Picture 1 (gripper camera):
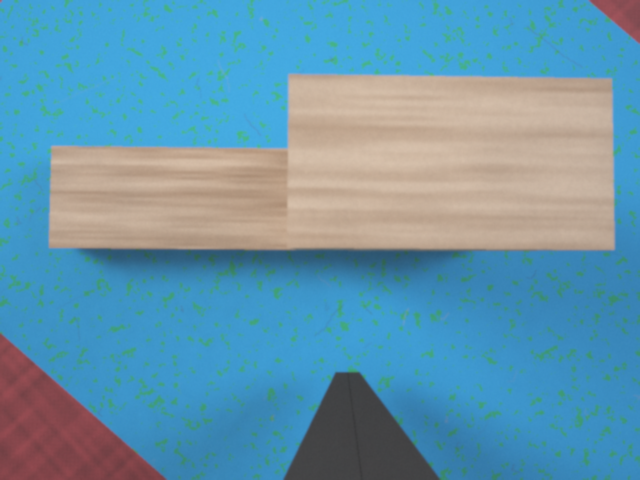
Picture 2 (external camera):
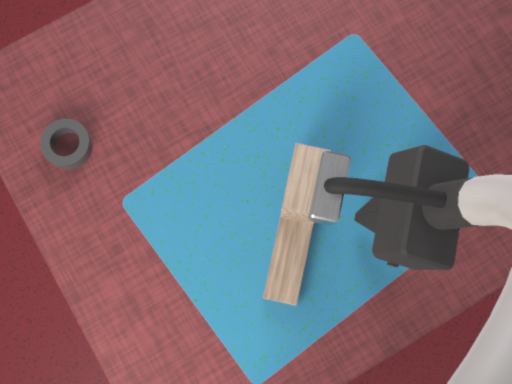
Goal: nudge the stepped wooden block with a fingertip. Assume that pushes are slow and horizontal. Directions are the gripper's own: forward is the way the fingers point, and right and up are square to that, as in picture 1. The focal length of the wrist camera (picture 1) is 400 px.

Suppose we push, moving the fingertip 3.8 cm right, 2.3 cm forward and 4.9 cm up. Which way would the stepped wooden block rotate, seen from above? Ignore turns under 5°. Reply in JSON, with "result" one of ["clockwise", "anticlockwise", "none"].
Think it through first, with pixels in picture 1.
The push goes from (346, 378) to (458, 220).
In picture 1, it goes mostly up.
The center of mass is at (355, 192). Projected to the push's height, it's at (350, 199).
The push's line passes right of the center of mass.
Pushing up, right of the center of mass, turns it counterclockwise.
Answer: {"result": "anticlockwise"}
